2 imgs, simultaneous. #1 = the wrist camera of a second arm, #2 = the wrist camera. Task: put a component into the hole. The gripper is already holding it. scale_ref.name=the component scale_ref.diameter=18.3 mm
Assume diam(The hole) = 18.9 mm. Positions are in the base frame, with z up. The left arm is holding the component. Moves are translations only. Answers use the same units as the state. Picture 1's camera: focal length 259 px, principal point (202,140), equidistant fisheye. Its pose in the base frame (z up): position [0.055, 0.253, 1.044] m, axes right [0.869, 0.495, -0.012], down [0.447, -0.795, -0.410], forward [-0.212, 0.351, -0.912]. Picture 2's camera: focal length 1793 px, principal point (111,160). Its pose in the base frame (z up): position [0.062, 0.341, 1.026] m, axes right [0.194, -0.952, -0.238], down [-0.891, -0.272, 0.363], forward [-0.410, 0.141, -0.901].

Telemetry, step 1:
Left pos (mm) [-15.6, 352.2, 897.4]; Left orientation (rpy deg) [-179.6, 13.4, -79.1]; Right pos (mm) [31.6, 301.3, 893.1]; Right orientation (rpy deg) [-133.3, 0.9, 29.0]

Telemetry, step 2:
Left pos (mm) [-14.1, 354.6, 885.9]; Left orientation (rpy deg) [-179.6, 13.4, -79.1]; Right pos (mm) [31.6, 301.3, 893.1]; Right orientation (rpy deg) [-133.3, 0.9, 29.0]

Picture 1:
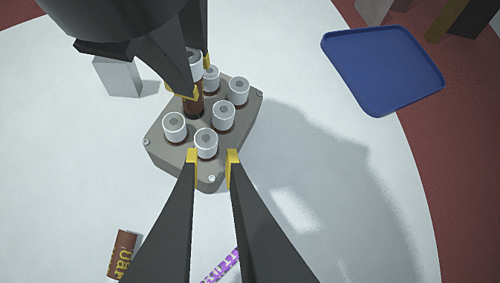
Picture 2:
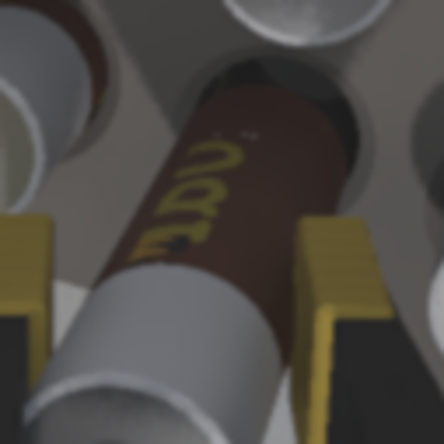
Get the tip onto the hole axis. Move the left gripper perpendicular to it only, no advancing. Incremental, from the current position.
[0.2, -0.2, 0.0]
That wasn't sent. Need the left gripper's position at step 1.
[-15.6, 352.2, 897.4]
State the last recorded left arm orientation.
[-179.6, 13.4, -79.1]
